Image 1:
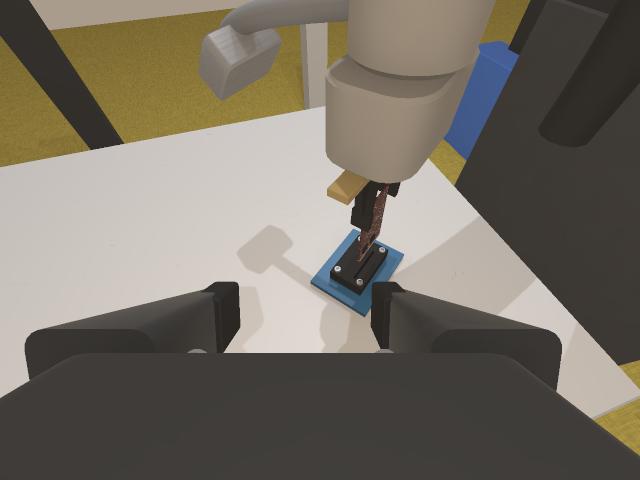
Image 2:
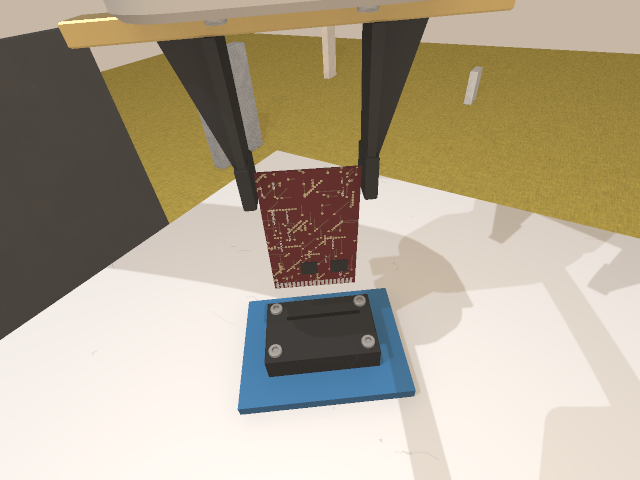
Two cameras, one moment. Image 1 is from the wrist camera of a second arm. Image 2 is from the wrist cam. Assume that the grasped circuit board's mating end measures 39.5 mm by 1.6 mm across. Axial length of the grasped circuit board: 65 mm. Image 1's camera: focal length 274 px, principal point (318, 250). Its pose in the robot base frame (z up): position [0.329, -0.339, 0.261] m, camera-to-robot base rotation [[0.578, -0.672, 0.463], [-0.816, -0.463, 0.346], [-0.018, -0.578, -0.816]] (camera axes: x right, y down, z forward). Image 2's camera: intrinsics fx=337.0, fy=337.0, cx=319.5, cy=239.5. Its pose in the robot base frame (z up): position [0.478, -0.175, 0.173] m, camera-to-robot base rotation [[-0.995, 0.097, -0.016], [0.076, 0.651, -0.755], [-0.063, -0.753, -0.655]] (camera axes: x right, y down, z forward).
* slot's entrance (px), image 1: (364, 264)
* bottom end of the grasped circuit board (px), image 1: (368, 247)
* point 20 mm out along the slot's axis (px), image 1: (366, 253)
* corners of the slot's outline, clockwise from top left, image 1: (372, 250), (374, 251), (355, 279), (353, 277)
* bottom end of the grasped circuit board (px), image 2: (315, 284)
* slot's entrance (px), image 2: (323, 315)
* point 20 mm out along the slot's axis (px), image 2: (321, 291)
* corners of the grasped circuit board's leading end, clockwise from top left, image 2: (275, 286), (354, 280), (354, 282), (275, 288)
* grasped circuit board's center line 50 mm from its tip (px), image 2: (310, 202)
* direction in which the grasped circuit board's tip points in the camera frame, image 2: [0.03, 0.74, 0.68]
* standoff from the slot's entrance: 2.6 cm
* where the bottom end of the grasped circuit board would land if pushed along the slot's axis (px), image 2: (318, 315)
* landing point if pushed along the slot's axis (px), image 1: (365, 262)
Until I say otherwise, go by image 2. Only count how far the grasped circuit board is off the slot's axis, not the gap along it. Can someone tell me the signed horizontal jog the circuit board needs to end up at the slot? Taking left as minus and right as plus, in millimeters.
+3 mm
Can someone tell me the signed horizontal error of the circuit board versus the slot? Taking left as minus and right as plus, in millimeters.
-3 mm
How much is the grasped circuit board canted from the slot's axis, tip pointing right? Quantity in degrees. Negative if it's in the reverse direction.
-1.7
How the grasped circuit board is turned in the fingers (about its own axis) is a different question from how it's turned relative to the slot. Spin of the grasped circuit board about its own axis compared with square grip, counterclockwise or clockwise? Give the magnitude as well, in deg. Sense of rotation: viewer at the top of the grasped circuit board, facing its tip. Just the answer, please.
0.0°
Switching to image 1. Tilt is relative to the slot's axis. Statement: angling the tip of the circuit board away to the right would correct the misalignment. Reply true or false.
false
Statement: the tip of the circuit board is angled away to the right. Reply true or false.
true
